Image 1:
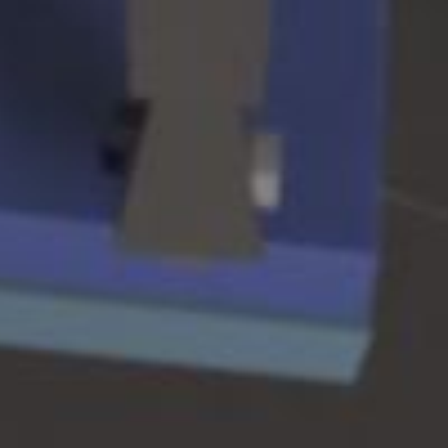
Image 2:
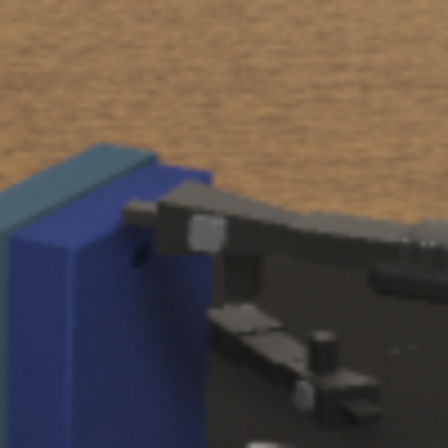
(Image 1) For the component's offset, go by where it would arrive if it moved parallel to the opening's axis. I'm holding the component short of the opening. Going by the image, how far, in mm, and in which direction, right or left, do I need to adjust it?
7.1 mm, left
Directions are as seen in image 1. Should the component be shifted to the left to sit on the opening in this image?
Yes
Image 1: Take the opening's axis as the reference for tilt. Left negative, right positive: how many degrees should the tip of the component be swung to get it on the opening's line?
-4.9°
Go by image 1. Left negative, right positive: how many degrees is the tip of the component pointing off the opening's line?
4.9°
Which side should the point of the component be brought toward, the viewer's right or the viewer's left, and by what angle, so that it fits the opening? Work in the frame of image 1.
The viewer's left, 4.9°
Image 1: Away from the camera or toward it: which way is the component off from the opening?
toward
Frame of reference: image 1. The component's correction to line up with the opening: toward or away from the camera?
Away
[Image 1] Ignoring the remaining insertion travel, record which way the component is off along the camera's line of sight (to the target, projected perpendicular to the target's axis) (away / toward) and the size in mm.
Toward, 9.6 mm
